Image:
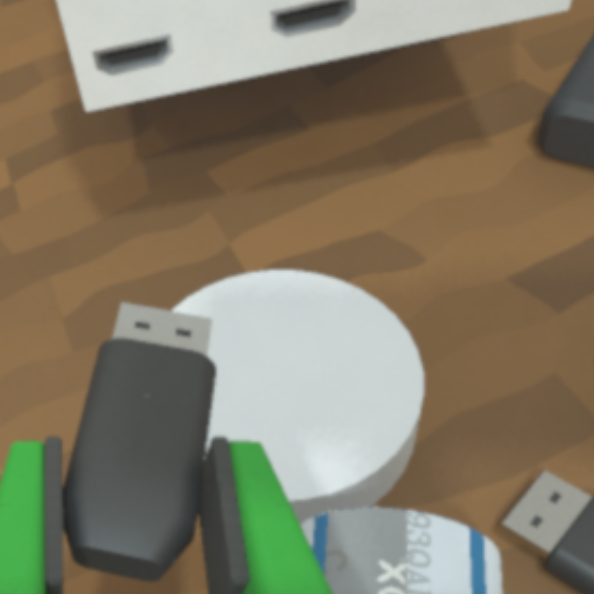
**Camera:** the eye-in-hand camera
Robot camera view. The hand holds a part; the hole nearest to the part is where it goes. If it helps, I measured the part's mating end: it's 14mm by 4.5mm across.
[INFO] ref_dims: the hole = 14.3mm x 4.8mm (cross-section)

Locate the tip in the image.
(165, 319)
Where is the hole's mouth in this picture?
(133, 56)
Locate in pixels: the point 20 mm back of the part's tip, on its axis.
(145, 421)
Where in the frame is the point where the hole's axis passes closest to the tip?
(163, 324)
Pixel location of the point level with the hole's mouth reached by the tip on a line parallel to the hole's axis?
(134, 51)
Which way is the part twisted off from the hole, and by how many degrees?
Clockwise, 14°
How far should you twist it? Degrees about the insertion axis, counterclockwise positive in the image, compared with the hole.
+14
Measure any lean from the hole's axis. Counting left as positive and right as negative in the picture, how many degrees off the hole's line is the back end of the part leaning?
13°
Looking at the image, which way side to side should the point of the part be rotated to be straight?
Left
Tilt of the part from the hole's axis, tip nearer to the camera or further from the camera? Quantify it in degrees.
6° further
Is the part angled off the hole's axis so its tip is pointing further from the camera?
yes
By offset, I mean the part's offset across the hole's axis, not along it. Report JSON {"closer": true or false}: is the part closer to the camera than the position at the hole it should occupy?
{"closer": true}
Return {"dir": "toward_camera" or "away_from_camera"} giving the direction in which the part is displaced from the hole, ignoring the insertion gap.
{"dir": "toward_camera"}
